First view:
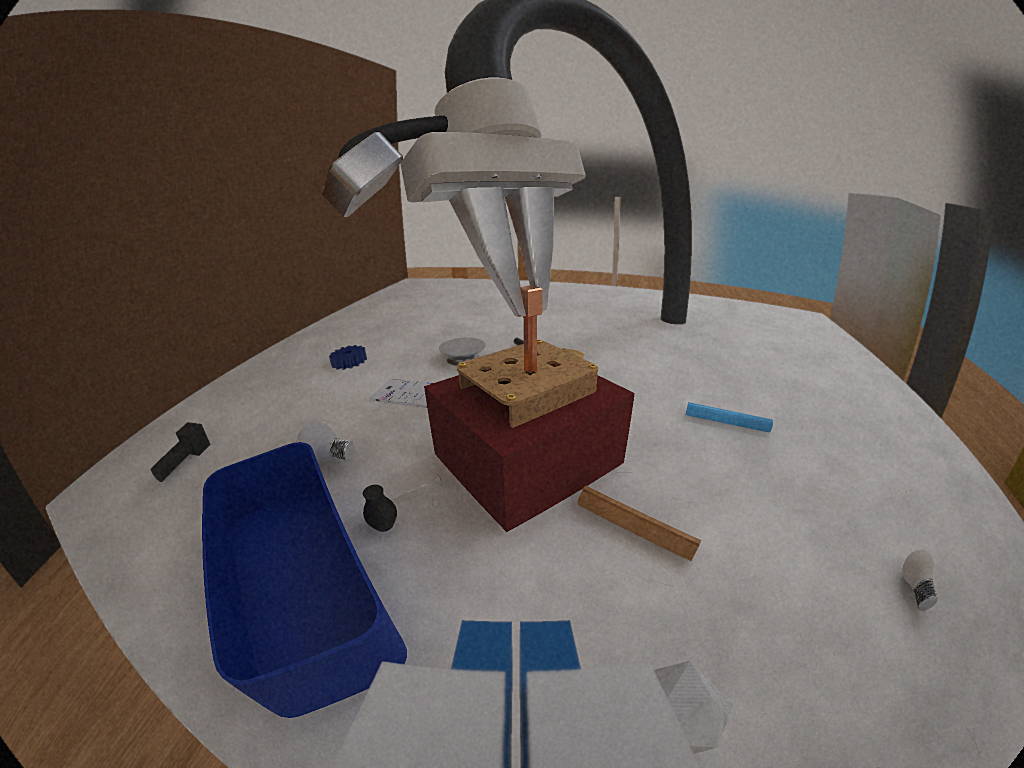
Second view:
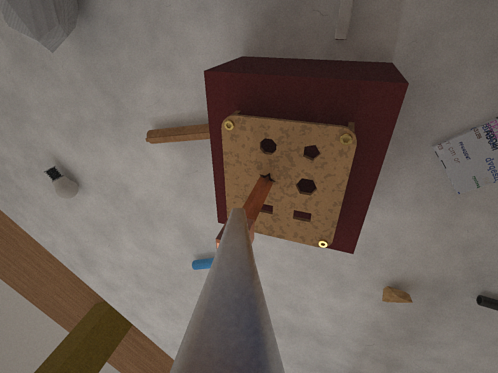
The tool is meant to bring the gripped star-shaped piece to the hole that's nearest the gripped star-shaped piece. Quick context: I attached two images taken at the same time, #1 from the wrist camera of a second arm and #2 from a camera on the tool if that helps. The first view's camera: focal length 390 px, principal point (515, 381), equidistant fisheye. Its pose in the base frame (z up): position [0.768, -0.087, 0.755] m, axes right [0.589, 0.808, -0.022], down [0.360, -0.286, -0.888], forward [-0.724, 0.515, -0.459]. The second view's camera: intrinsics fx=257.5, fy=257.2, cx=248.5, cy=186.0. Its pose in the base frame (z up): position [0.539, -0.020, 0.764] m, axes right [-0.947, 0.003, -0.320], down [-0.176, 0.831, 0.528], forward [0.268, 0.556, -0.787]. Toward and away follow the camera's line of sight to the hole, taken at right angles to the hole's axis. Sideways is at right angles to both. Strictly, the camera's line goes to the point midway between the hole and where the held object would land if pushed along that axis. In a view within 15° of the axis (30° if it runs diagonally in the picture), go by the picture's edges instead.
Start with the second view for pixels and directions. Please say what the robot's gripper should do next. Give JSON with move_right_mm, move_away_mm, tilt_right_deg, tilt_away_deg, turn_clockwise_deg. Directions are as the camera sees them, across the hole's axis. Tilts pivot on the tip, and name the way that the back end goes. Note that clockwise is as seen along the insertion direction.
{"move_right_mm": 0.1, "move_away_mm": -0.4, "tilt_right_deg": 0, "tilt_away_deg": 0, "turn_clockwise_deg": 0}
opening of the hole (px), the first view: (529, 371)
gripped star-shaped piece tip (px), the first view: (530, 370)
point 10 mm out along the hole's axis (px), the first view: (529, 359)
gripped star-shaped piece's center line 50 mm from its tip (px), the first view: (529, 301)
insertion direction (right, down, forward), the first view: [0.02, 0.89, 0.46]
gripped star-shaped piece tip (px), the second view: (265, 181)
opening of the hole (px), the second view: (266, 180)
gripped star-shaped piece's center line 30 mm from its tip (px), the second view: (250, 211)
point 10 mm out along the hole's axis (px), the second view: (262, 188)
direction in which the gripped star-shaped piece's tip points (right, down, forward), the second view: [0.32, -0.53, 0.79]
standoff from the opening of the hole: 1.5 mm
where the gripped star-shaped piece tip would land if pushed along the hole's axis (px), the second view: (266, 180)
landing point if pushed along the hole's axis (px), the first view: (530, 371)
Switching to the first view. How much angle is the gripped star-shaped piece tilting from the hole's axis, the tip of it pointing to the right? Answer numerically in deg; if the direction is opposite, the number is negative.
0
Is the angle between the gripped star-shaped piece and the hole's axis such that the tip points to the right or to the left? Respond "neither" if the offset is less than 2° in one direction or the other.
neither
